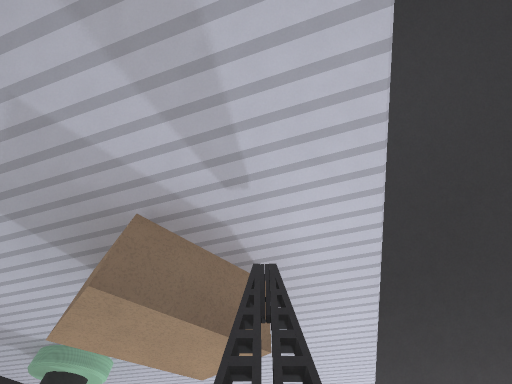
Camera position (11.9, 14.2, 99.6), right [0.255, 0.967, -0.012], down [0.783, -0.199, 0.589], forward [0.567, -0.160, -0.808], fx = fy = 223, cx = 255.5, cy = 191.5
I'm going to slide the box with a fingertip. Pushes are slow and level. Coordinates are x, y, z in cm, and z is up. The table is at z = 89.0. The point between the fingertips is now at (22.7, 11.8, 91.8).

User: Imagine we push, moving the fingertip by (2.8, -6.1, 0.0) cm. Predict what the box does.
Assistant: It slides along with almost no turn.

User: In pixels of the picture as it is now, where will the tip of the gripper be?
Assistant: (188, 304)

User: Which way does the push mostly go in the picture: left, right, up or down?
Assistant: left

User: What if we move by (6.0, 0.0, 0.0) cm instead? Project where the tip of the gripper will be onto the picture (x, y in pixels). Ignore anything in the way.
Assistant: (284, 316)

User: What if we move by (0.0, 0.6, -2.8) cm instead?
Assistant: (272, 230)

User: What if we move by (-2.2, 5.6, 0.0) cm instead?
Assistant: (369, 223)
